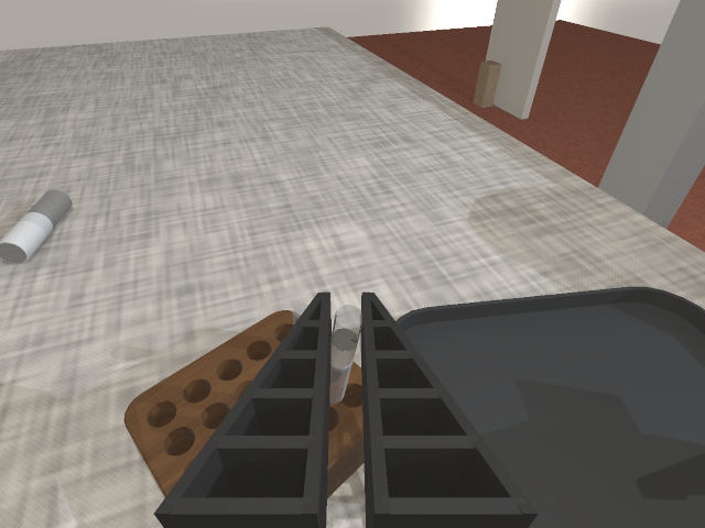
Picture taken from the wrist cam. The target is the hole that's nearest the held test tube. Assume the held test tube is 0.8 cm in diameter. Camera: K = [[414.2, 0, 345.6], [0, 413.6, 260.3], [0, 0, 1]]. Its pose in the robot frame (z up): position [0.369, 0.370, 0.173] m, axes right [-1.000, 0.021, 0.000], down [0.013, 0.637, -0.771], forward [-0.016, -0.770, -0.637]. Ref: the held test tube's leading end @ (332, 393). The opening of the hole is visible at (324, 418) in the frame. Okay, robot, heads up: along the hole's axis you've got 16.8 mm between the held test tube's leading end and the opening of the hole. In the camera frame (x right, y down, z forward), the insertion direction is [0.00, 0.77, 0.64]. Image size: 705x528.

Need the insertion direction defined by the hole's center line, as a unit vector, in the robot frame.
[0.00, 0.00, -1.00]
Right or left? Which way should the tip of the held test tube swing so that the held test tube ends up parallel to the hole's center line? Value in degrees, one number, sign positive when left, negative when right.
-6
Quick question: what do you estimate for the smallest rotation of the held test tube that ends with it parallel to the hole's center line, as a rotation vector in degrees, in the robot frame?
[7, 7, 0]
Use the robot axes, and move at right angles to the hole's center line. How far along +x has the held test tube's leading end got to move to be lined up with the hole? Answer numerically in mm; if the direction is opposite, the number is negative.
3.4
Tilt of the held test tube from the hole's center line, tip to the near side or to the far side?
Far side
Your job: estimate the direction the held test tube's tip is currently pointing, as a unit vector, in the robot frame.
[0.12, -0.12, -0.99]
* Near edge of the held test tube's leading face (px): (333, 403)
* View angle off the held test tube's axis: 26 degrees
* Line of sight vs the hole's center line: 30 degrees
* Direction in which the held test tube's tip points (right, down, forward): [-0.12, 0.68, 0.72]
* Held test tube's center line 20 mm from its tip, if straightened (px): (331, 359)
